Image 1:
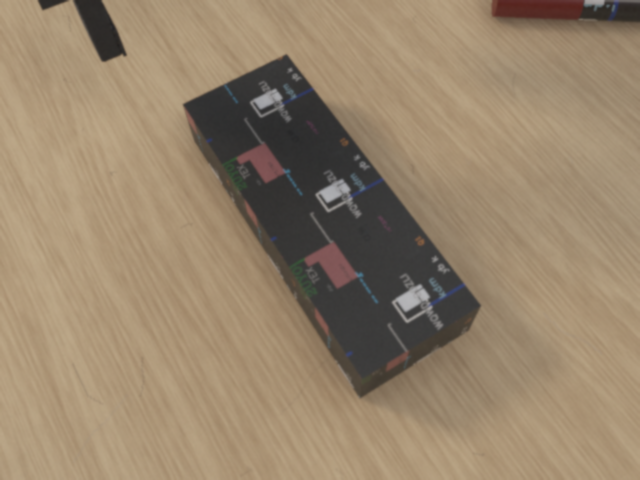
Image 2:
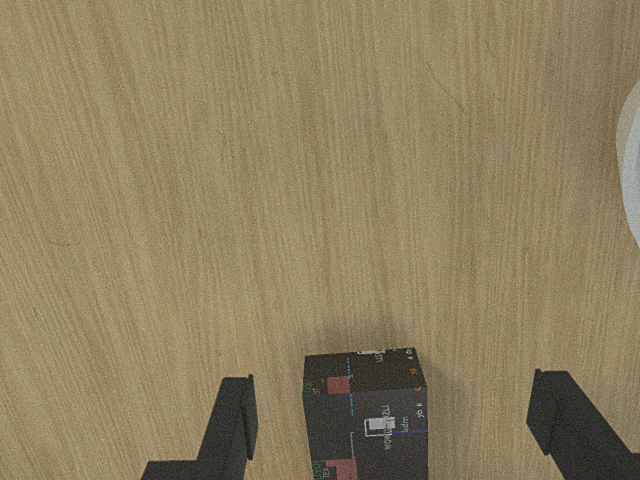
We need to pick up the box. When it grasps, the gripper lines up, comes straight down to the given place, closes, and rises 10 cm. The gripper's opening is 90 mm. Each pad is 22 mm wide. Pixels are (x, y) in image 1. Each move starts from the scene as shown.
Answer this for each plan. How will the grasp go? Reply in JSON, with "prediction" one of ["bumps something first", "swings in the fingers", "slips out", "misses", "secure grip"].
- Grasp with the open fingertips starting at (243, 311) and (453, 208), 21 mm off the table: {"prediction": "secure grip"}
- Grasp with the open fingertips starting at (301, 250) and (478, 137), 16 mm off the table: {"prediction": "bumps something first"}
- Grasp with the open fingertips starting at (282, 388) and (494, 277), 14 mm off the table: {"prediction": "secure grip"}
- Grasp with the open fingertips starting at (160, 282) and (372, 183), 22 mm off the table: {"prediction": "bumps something first"}
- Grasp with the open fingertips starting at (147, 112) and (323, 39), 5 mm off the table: {"prediction": "misses"}
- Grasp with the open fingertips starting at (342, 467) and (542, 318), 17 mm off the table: {"prediction": "misses"}
